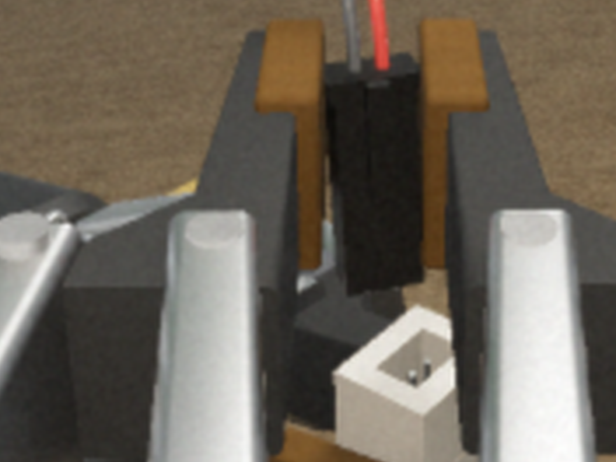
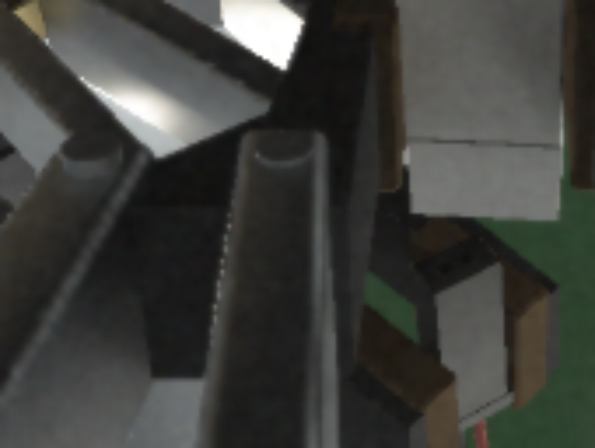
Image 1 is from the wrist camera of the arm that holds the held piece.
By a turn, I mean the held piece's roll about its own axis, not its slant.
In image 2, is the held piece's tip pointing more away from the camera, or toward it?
Toward
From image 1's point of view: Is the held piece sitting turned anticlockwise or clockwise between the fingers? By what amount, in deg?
Anticlockwise, 15°
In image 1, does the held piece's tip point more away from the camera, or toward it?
Away
